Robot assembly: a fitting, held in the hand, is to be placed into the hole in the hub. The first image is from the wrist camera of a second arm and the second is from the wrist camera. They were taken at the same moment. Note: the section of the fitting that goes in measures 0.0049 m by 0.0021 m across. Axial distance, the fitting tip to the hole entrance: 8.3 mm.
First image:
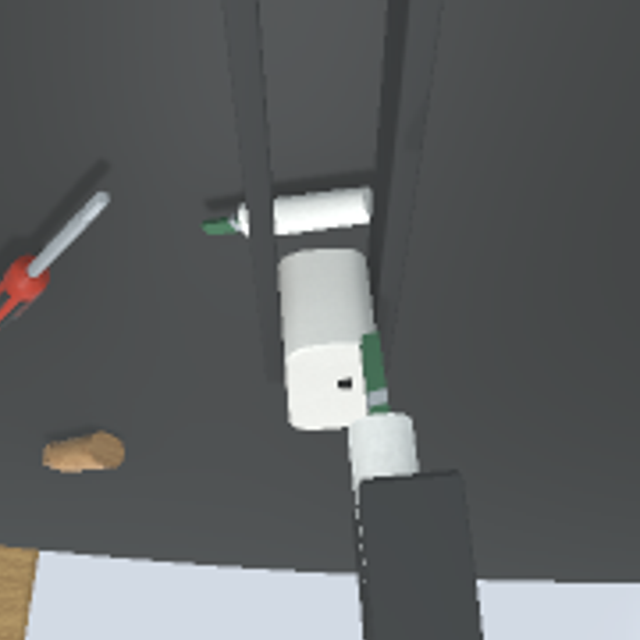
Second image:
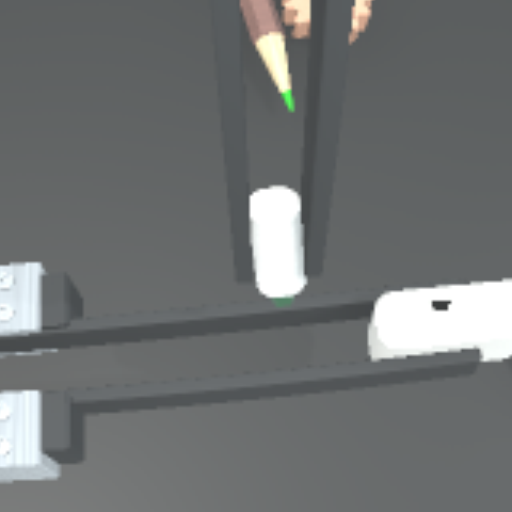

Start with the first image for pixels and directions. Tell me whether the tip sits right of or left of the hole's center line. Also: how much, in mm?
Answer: 4 mm right

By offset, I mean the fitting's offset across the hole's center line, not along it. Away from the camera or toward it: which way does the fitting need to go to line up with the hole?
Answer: away

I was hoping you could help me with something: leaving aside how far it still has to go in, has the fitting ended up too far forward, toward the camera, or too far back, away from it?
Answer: forward

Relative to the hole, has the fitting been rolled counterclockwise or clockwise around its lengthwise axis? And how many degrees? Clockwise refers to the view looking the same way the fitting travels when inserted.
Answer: Unclear from this view: somewhere between 16° clockwise and 19° counterclockwise. A closer look or another angle would help.

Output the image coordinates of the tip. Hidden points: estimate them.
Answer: [368, 340]

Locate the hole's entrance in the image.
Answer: [344, 383]

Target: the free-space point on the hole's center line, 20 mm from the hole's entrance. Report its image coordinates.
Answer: [357, 507]

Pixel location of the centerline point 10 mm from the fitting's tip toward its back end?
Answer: [378, 417]

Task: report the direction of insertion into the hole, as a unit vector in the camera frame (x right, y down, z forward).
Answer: [-0.08, -0.92, 0.39]

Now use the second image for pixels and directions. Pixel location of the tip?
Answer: [283, 302]

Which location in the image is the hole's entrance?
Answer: [440, 305]

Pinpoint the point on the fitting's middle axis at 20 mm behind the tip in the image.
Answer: [279, 261]

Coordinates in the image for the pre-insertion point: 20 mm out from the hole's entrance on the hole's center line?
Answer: [458, 267]

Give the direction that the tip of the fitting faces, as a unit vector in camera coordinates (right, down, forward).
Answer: [0.07, 0.43, 0.90]

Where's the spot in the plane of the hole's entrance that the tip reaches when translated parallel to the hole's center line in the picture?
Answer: [282, 316]

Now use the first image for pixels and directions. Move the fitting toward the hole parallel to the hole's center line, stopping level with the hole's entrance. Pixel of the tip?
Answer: [360, 279]
